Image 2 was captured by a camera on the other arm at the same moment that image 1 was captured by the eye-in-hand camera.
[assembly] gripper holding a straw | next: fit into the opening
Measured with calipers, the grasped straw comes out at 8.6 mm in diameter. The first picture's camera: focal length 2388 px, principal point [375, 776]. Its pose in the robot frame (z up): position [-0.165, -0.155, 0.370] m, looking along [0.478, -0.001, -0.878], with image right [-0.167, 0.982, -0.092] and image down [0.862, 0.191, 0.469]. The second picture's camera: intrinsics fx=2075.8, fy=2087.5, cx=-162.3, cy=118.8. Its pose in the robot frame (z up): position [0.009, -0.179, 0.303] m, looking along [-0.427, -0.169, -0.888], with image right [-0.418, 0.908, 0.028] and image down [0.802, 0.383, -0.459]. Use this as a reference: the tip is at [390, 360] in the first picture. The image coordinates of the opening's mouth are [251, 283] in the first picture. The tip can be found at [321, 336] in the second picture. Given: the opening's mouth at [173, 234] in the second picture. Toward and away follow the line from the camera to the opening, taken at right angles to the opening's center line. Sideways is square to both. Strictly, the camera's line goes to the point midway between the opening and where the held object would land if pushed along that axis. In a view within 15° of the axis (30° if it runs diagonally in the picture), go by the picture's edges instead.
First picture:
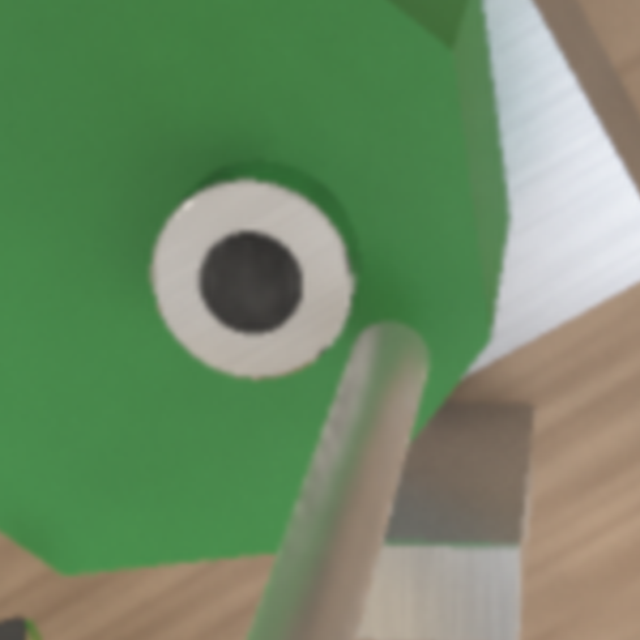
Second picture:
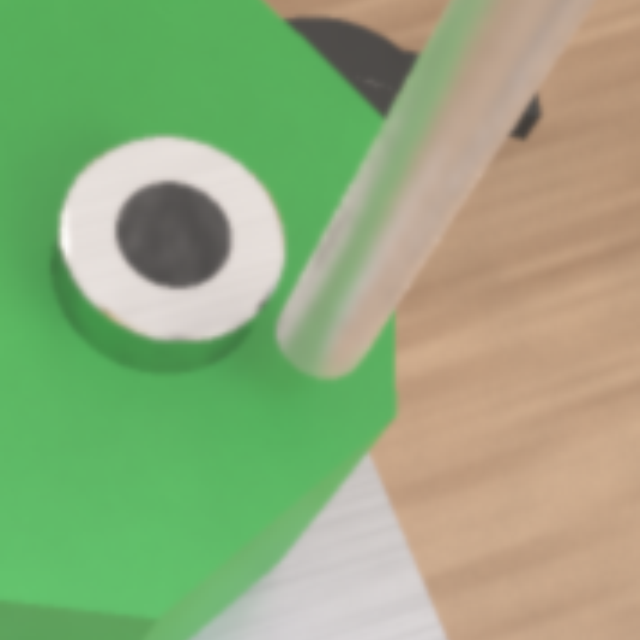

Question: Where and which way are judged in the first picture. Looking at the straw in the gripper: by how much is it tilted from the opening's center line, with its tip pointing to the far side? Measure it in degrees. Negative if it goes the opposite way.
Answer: 2
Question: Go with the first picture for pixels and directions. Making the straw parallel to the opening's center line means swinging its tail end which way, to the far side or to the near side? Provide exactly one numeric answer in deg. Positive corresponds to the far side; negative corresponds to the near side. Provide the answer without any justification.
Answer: 2
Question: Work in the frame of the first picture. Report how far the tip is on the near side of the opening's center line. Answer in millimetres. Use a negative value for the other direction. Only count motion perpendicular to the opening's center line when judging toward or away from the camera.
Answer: -2
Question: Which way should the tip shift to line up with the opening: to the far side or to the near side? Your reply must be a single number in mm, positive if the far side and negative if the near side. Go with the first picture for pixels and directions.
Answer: -2
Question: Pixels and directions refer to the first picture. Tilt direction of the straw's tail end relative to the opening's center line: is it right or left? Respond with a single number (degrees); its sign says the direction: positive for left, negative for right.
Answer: 1
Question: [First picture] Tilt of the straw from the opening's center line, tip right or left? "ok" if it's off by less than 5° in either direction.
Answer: ok
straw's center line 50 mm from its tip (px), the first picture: [341, 515]
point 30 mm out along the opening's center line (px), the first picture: [209, 370]
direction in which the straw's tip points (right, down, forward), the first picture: [0.10, -0.44, 0.89]
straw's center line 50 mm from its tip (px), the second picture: [477, 72]
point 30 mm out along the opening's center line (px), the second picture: [233, 91]
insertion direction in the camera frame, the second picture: [-0.03, 0.46, 0.89]
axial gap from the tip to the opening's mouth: 2 mm
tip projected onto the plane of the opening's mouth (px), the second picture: [316, 343]
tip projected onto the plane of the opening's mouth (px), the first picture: [391, 354]
